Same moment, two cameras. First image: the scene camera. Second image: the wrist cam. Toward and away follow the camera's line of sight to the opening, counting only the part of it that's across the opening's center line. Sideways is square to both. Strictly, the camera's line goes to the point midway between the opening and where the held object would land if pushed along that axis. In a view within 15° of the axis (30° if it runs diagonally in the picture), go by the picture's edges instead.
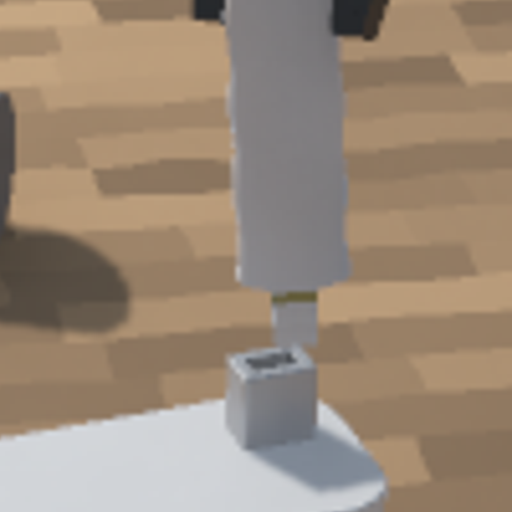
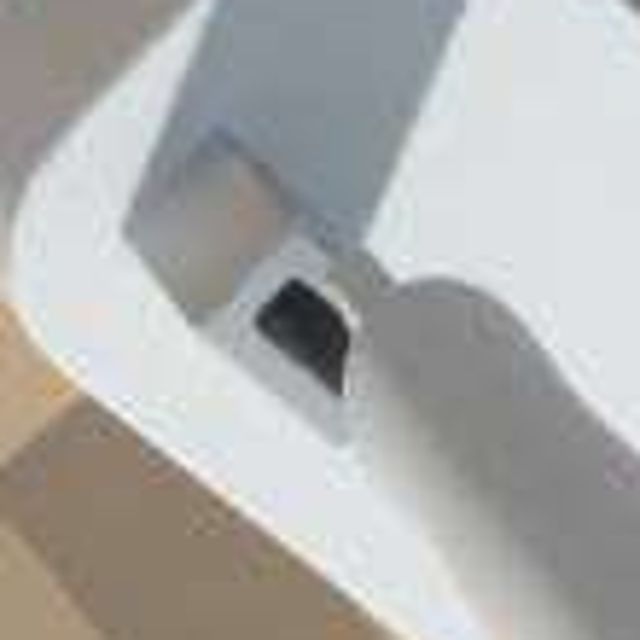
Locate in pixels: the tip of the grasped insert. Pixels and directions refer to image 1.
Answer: (296, 342)

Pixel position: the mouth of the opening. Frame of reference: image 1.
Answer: (272, 360)

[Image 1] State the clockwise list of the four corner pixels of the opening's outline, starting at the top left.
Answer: (245, 359), (291, 351), (300, 362), (253, 370)

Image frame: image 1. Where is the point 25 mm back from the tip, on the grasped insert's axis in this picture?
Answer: (290, 198)

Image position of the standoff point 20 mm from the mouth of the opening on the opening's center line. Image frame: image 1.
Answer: (276, 247)

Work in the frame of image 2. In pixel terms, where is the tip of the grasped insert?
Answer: (367, 304)

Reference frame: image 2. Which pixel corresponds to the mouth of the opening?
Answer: (321, 339)

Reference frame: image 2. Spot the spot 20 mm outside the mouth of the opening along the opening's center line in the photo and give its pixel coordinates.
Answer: (461, 511)

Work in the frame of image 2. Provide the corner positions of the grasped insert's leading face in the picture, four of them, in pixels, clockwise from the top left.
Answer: (319, 269), (365, 242), (414, 339), (369, 366)

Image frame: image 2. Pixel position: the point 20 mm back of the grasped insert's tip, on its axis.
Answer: (524, 497)

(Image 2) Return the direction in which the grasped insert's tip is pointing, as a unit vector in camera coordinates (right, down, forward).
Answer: [-0.51, -0.40, 0.76]

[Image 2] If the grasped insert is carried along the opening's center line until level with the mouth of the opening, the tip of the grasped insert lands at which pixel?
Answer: (336, 267)

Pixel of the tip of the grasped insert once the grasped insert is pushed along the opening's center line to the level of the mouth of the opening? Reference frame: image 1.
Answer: (295, 368)

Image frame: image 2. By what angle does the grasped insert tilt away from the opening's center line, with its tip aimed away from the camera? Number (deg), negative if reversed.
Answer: -4

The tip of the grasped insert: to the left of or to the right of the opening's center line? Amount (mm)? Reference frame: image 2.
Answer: Right, 2.9 mm

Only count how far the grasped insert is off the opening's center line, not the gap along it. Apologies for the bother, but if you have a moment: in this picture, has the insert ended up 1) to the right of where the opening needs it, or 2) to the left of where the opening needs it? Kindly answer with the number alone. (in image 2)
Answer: 1

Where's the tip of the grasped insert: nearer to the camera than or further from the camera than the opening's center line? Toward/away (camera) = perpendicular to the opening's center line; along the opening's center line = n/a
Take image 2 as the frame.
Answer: Nearer

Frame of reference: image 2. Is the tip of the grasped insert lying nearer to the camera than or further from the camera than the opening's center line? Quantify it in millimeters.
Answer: Nearer, 2.9 mm

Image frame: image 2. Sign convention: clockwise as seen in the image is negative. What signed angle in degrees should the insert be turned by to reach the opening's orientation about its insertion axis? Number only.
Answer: 19

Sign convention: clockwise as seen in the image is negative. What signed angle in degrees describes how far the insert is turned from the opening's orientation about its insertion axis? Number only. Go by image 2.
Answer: -19

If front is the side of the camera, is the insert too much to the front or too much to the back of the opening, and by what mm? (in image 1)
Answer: Too much to the front, 2.1 mm.

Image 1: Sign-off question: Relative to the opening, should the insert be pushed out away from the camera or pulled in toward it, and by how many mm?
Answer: Out away from the camera, 2.1 mm

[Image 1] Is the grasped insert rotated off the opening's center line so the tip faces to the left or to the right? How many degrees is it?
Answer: Right, 4°
